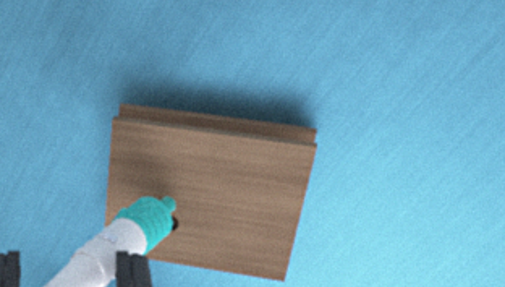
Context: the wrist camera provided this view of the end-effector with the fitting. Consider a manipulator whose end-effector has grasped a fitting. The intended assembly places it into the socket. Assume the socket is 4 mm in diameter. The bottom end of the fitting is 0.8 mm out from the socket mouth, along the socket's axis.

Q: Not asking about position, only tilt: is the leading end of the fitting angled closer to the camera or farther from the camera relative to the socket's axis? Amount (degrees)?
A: Closer, 5°
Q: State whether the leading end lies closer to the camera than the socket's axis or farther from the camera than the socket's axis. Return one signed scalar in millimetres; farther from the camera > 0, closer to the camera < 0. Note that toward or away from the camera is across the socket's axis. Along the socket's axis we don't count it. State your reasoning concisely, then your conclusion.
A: Leading end at [169, 203], socket at [170, 223]
Gap along the axis ≈ 0.8 mm
Pushed straight in, it lands at [169, 202]
Its miss has a component of 20.4 px closer to the camera
Scale that way ≈ 3.96 px/mm
Offset = 20.4 / 3.96 = 5.2 mm
So: -5.2
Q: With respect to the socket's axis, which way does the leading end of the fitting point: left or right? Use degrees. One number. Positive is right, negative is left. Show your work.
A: Leading end at [169, 203]
30 mm back along its center line: [92, 267]
If it were straight, that would be at [146, 279]
The difference has a component of 55.8 px left
At about 5.26 px/mm, that's 55.8 / 5.26 = 10.6 mm
Its rear end leans asin(10.6 / 30) = 21° that way, so its leading end points right
So: 21
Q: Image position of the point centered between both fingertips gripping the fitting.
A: [67, 262]
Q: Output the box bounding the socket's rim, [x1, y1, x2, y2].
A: [161, 215, 179, 231]
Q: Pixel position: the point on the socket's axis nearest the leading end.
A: [169, 225]
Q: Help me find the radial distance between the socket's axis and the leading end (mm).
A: 5.4 mm
